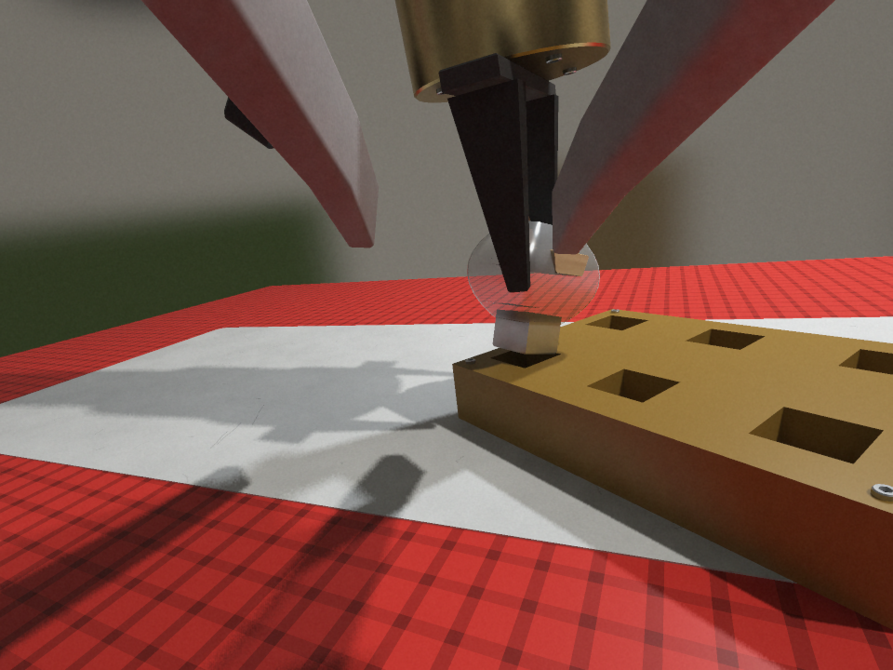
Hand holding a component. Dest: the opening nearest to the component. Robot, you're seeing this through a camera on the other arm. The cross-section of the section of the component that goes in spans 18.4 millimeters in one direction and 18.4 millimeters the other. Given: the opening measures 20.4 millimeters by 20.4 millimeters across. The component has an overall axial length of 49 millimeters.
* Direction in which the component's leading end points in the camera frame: [-0.11, 0.99, 0.11]
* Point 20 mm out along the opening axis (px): (521, 308)
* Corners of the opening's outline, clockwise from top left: (489, 358), (525, 345), (561, 354), (524, 368)
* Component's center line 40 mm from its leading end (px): (537, 250)
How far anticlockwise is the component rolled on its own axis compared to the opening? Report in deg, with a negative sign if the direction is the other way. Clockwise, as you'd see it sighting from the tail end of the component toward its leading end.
2
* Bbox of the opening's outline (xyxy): [489, 345, 561, 368]
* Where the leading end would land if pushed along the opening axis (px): (524, 356)
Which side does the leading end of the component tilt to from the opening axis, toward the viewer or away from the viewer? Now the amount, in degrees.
Toward, 11°
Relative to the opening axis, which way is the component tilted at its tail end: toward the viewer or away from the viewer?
Away
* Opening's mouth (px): (525, 356)
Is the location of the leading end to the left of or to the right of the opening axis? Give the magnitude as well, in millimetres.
Left, 0.2 mm
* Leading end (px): (524, 350)
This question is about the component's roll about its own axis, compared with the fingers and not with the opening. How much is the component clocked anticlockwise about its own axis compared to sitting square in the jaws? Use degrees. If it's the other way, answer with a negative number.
-32
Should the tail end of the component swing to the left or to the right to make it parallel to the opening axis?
Left
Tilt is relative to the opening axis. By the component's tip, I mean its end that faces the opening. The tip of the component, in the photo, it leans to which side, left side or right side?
left
